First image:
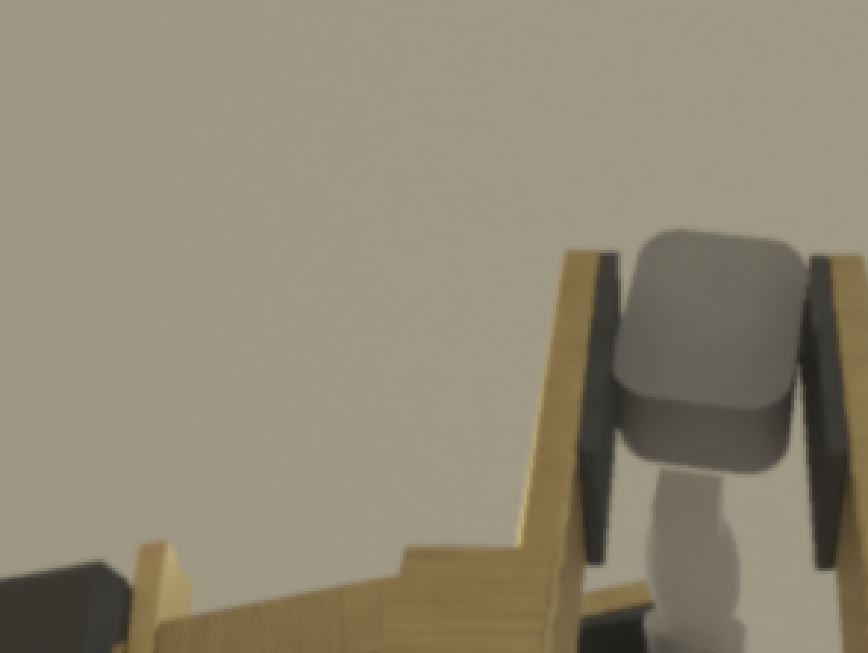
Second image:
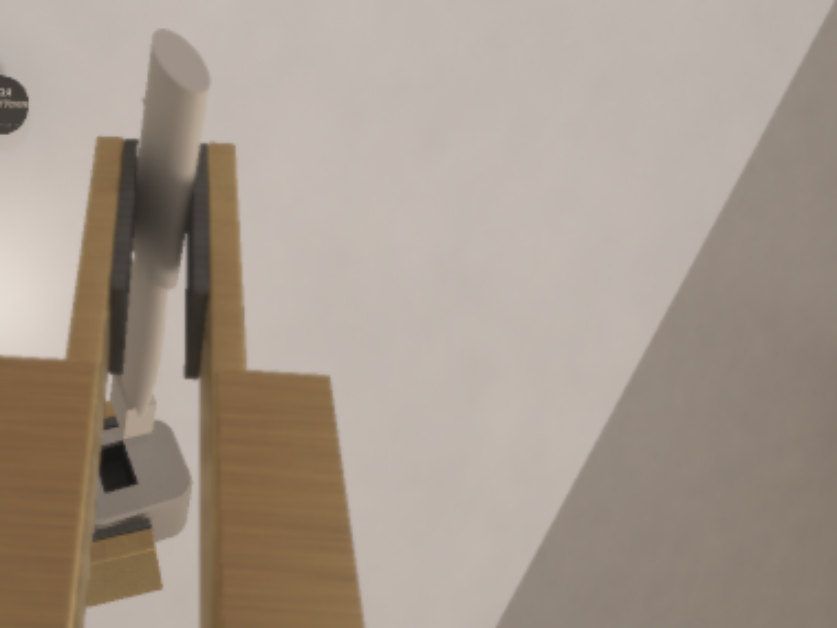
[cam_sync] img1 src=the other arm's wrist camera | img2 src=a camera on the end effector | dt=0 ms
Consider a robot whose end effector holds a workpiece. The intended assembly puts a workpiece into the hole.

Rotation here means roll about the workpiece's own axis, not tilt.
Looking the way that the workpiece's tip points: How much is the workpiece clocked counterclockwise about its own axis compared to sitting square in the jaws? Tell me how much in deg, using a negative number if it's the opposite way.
+21
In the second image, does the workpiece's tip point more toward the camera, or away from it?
away
